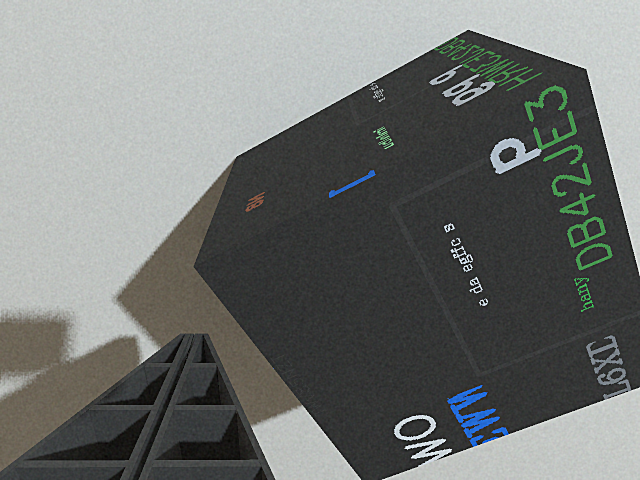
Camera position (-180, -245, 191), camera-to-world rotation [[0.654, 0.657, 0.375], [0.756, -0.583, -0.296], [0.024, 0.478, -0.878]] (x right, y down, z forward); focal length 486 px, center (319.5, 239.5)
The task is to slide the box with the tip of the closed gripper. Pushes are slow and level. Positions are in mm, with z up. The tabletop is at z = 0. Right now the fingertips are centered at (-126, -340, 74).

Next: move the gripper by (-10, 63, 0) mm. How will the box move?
It slides, and turns clockwise by about 35° (seen from above).

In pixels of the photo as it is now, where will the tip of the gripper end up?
(329, 206)

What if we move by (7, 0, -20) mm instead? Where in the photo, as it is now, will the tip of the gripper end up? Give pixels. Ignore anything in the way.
(223, 324)

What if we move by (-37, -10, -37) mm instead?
(121, 236)
